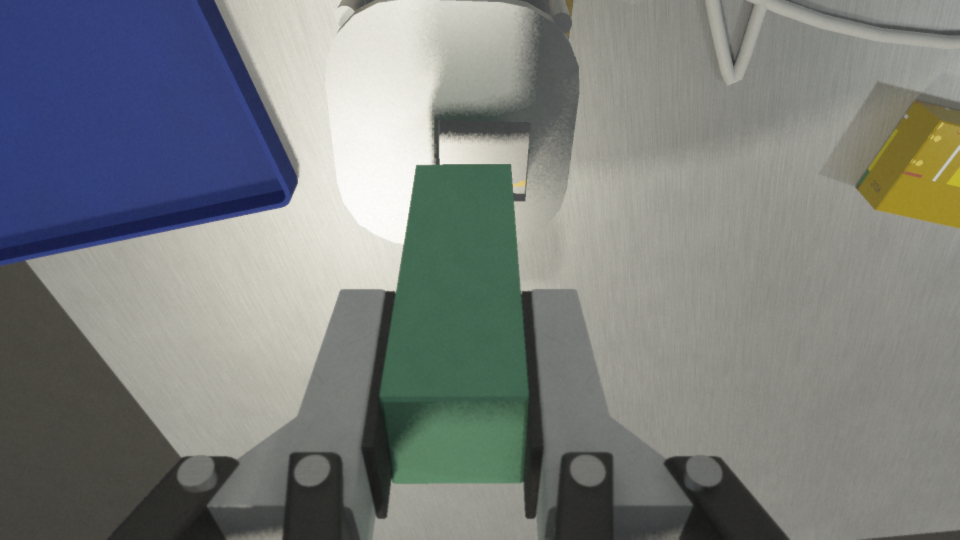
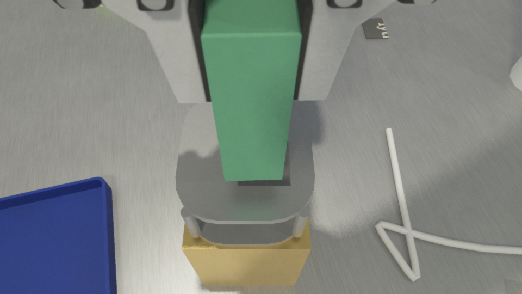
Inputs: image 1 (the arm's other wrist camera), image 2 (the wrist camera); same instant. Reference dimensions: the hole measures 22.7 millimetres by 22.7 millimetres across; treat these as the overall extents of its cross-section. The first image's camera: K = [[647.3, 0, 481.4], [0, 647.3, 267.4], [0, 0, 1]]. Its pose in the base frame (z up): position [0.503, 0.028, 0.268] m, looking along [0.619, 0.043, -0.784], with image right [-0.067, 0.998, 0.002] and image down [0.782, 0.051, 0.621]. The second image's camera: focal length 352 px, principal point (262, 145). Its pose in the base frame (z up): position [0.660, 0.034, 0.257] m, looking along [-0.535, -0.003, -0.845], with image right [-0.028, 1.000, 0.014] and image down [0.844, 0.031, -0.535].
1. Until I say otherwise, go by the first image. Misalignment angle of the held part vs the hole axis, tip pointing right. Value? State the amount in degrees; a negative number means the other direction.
0.0

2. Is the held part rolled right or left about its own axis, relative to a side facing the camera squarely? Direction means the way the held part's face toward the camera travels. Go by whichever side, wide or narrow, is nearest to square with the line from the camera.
left

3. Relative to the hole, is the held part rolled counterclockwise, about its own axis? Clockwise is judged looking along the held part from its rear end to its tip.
yes

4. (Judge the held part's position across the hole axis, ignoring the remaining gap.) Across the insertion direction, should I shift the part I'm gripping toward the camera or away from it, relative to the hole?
I should shift it toward the camera.

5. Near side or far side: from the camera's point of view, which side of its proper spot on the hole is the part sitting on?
Far side
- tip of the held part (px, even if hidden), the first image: (464, 203)
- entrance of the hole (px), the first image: (483, 162)
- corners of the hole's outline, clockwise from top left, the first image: (438, 119), (532, 122), (525, 201), (439, 199)
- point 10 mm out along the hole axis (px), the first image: (483, 182)
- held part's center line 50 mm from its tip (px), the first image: (459, 352)
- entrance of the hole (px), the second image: (263, 162)
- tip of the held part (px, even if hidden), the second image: (252, 156)
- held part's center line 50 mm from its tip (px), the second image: (251, 65)
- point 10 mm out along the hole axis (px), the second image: (264, 150)
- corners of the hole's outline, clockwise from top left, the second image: (238, 140), (288, 140), (290, 185), (236, 185)
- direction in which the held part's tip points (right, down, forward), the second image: [-0.01, 0.54, 0.84]
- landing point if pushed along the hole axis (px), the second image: (253, 171)
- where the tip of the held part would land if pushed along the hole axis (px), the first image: (465, 176)

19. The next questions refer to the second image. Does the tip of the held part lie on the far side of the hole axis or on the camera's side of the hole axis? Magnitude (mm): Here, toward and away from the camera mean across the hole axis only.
camera's side, 4.4 mm

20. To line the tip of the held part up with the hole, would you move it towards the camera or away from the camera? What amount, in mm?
away, 4.4 mm
